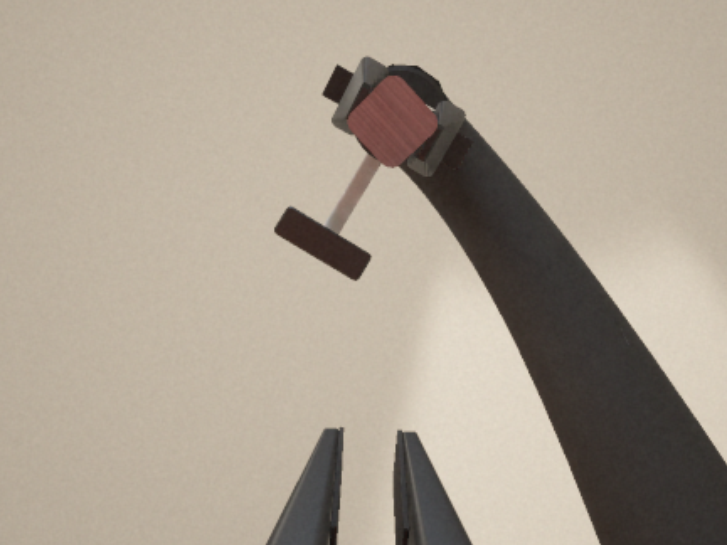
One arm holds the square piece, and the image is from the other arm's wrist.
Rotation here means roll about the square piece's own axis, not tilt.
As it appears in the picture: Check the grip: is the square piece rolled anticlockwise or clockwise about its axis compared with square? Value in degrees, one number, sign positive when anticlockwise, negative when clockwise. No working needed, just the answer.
-18
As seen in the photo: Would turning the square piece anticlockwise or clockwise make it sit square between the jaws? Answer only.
anticlockwise
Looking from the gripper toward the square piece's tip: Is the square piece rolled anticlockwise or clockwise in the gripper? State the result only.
anticlockwise
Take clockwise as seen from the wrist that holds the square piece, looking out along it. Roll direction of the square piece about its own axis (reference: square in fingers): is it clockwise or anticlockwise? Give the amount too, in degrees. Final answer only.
anticlockwise, 18°
